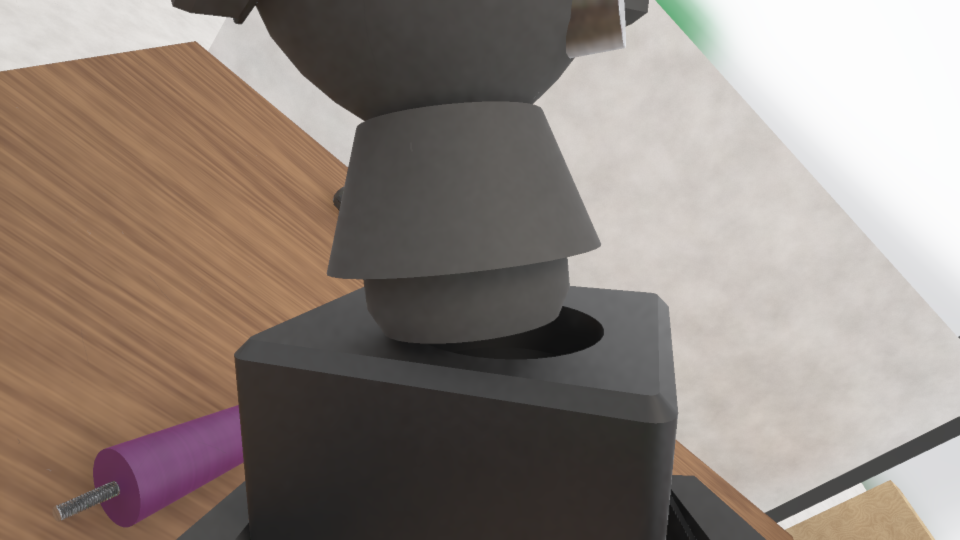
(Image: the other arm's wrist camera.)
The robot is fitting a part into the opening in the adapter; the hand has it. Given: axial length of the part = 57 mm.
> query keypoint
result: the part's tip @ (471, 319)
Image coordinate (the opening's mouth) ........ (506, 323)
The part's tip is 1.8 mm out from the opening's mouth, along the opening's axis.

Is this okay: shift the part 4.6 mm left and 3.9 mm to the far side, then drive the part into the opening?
No. That move goes the wrong way. Swing the part's rear end 7° right and 5° to the near side, pivoting on its leading end. Move the part 4.6 mm right and 3.9 mm to the far side. Then push it straight in.
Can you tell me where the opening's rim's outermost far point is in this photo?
(504, 298)
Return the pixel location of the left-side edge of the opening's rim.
(411, 321)
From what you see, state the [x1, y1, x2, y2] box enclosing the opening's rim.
[410, 298, 604, 359]
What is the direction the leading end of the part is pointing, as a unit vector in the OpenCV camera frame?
[0.10, 0.99, 0.12]
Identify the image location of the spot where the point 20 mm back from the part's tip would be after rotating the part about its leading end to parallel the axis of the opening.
(472, 159)
